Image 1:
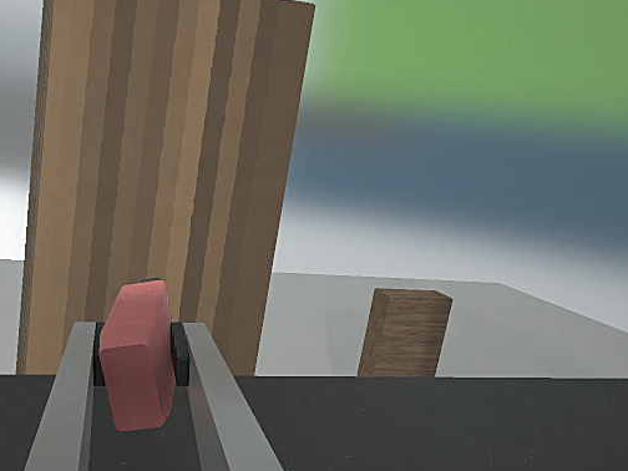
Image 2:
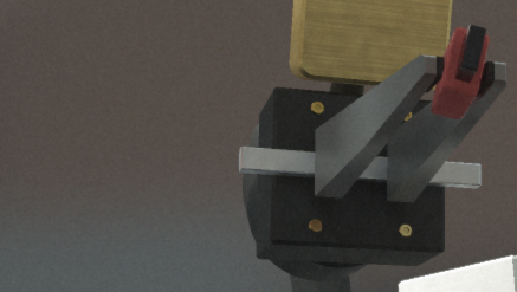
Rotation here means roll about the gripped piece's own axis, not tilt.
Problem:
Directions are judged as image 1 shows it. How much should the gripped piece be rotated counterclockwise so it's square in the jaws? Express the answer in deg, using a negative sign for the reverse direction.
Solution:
-12
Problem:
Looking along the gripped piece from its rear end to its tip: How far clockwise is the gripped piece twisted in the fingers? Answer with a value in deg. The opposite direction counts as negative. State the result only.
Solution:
-12
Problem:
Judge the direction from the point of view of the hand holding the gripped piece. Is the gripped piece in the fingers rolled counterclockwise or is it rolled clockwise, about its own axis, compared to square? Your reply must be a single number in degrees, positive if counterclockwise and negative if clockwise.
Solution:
12
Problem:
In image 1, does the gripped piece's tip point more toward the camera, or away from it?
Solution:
away
